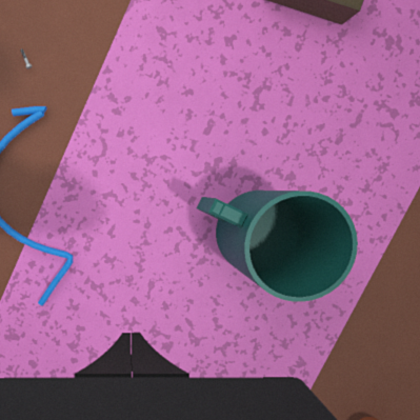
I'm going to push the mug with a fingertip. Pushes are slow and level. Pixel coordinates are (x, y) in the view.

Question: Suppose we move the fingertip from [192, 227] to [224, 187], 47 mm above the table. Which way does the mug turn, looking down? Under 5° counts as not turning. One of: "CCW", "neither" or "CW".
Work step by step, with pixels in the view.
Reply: In the view, it goes mostly up.
The center of mass is at [266, 234]. Projected to the push's height, it's at [272, 236].
The push's line passes left of the center of mass.
Pushing up, left of the center of mass, turns it clockwise.
Answer: CW
